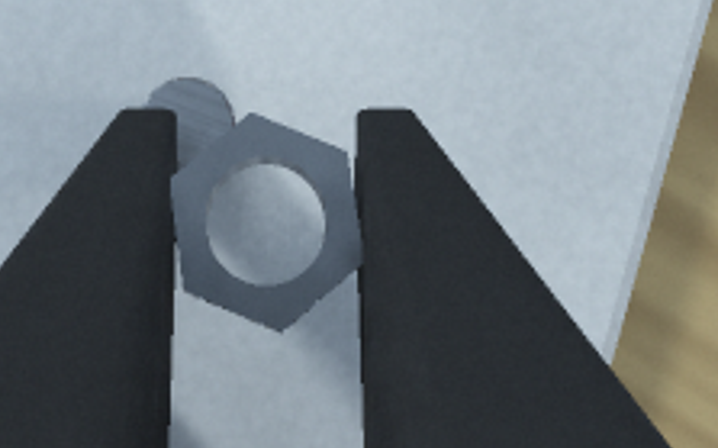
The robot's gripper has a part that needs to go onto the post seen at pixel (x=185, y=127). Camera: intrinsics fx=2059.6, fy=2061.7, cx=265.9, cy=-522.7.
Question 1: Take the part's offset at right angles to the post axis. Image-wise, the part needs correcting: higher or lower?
Higher

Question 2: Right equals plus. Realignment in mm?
-4.8 mm
